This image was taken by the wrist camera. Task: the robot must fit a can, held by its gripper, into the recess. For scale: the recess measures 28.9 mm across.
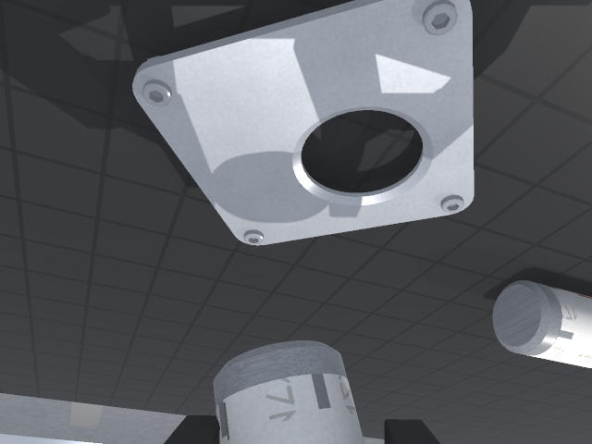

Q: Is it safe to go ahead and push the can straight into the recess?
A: No. Swing the can's tail end 13° left and 4° to the near side, pivoting on its leading end. Move the can 19.4 mm right and 12.6 mm to the near side. Then guide it straight in.
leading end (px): (276, 361)
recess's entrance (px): (361, 162)
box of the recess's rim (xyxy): [301, 114, 424, 200]
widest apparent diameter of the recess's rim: 124 px
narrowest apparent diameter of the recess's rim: 86 px
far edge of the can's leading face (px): (280, 376)
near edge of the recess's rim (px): (365, 114)
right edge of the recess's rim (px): (423, 160)
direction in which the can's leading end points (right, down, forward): [-0.20, -0.81, 0.55]
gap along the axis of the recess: 43.5 mm
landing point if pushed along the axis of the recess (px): (284, 197)
